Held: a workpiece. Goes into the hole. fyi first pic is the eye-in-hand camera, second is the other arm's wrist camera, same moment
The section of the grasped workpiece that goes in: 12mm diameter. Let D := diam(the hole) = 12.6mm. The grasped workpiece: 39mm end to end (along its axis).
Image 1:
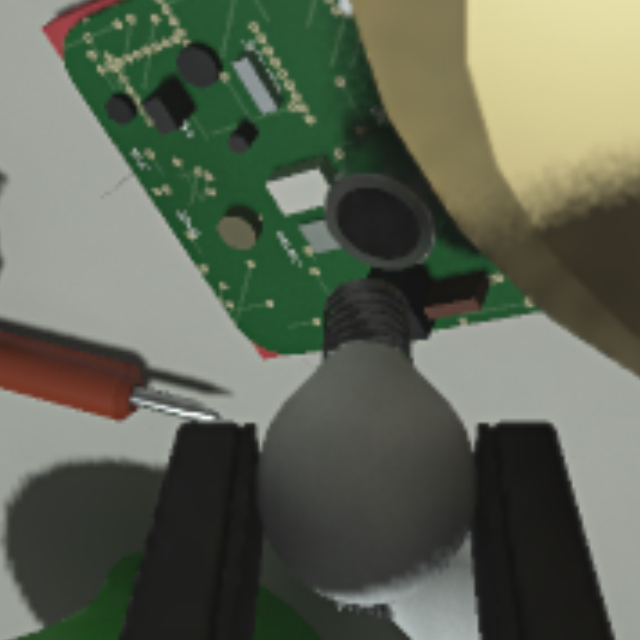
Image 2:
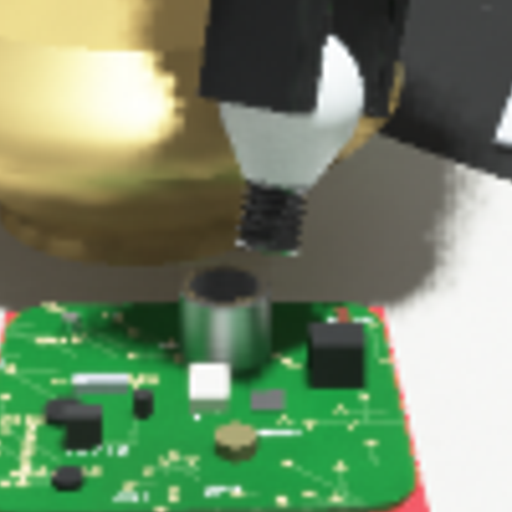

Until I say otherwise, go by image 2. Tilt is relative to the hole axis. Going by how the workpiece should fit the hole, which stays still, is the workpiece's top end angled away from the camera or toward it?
The top end is angled 18 degrees away from the camera.
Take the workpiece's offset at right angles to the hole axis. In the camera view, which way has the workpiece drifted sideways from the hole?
To the right
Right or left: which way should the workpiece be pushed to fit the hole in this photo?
It should be pushed to the left.
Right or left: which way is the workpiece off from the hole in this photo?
It's off to the right.
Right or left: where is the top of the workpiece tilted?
right
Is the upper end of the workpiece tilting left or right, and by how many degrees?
Right, 8 degrees
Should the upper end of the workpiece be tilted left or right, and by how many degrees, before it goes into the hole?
Left, 8 degrees
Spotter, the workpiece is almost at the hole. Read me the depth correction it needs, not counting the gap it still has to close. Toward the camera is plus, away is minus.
-2 mm
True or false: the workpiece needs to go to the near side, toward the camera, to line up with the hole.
False
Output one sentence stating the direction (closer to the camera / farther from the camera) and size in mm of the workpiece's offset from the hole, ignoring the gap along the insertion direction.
The workpiece is 2 mm closer to the camera.
